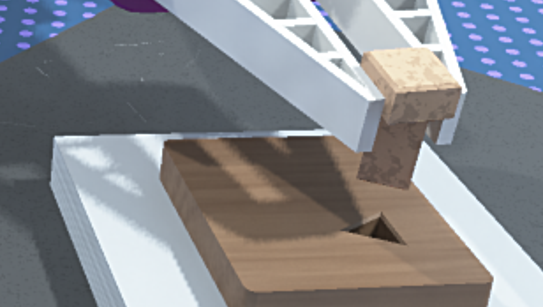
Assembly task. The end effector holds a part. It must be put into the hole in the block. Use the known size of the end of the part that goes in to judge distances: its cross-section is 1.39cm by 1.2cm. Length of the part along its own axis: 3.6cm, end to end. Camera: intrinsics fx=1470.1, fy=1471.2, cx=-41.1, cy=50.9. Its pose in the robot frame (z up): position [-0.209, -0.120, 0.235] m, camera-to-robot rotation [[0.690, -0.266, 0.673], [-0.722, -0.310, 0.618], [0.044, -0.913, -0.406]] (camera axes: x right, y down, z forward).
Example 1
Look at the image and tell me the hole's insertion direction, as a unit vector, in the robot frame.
[0.00, 0.00, -1.00]
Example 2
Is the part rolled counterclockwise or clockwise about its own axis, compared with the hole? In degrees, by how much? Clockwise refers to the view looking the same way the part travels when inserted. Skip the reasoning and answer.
counterclockwise, 5°
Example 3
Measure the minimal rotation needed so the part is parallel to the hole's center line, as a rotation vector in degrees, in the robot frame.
[-7, 6, 0]
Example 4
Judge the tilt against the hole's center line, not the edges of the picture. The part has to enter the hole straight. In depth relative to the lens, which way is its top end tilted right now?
Toward the lens
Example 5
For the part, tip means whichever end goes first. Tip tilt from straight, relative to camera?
8° away from the camera.
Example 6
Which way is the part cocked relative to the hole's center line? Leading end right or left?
left
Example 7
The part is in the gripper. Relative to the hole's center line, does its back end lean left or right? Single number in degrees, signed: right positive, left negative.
4
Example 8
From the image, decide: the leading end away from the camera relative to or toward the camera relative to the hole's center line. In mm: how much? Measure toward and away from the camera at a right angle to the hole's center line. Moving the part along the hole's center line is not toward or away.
away, 3 mm
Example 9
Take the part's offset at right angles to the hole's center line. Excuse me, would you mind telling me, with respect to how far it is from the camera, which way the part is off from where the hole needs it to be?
Too far from the camera
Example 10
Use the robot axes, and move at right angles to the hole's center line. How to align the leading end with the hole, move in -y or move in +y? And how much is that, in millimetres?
-y, 2 mm
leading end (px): [382, 177]
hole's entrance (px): [376, 229]
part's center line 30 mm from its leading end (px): [407, 87]
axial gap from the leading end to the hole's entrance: 14 mm
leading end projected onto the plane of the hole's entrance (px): [374, 223]
